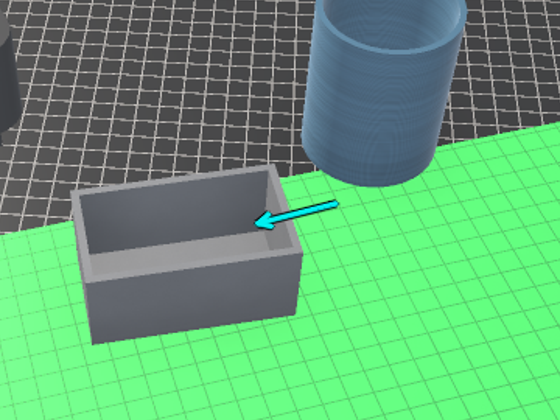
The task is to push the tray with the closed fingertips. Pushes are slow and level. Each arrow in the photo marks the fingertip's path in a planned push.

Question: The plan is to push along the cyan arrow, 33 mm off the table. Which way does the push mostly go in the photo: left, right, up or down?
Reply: left

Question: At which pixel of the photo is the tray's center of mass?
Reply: (184, 259)

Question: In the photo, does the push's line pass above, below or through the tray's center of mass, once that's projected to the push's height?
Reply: Through it

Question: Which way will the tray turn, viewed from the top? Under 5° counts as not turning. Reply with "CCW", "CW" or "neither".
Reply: neither
